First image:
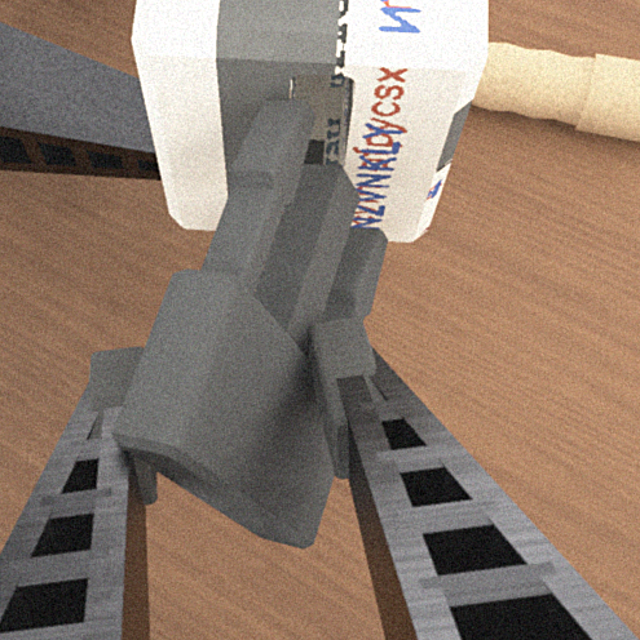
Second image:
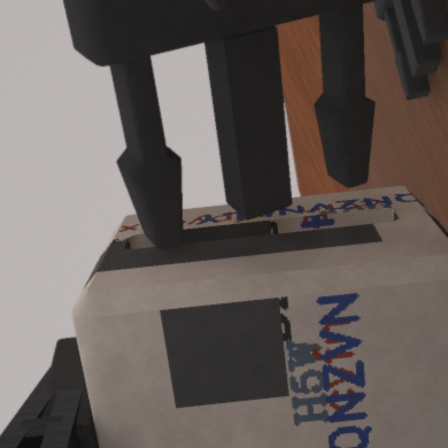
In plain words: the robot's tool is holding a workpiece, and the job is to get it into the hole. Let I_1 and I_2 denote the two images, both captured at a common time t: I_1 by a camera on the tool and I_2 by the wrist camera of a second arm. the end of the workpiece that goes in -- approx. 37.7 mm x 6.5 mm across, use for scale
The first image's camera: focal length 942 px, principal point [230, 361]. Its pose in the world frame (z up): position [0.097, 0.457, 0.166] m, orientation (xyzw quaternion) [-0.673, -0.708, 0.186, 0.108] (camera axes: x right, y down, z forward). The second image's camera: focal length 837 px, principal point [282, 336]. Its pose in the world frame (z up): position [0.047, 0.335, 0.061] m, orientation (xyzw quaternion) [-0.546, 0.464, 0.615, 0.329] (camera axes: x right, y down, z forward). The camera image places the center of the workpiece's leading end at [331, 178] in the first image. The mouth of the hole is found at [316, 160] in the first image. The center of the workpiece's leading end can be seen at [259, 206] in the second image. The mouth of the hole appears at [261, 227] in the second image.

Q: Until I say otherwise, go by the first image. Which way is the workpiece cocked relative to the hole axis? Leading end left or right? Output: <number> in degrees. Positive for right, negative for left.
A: 13.3
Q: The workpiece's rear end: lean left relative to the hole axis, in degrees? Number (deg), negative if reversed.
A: 13.3
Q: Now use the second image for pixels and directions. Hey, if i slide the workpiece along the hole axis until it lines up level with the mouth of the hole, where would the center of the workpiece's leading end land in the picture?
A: [261, 224]
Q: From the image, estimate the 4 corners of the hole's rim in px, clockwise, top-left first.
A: [130, 234], [391, 206], [401, 220], [123, 250]
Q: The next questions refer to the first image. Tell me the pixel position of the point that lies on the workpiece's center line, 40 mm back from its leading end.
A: [241, 445]
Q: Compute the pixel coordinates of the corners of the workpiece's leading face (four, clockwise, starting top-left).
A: [261, 100], [306, 99], [389, 242], [350, 239]
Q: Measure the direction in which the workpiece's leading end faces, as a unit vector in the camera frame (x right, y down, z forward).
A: [0.32, -0.90, 0.29]
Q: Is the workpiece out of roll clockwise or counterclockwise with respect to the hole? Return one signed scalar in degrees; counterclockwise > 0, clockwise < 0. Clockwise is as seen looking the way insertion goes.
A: 24.8
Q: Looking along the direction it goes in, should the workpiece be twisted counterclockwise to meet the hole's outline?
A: No.
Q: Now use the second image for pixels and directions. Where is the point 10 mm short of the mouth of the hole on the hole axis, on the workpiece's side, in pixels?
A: [253, 158]
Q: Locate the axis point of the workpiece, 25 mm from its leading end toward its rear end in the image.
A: [239, 31]
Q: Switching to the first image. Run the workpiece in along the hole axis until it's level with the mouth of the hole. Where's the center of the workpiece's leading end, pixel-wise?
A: [332, 161]
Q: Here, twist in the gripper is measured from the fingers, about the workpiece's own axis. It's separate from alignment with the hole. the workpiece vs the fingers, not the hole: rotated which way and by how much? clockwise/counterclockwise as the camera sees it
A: counterclockwise, 24.8°
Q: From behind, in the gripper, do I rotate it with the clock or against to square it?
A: with
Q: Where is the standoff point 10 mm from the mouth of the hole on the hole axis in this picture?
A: [312, 224]
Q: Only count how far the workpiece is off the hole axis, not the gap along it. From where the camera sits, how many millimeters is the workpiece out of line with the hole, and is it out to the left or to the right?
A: 2 mm, to the right
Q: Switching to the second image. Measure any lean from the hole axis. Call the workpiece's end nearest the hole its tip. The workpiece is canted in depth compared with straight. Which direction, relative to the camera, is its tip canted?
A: Away from the camera
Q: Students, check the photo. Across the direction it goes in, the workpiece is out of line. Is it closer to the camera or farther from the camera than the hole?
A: Farther
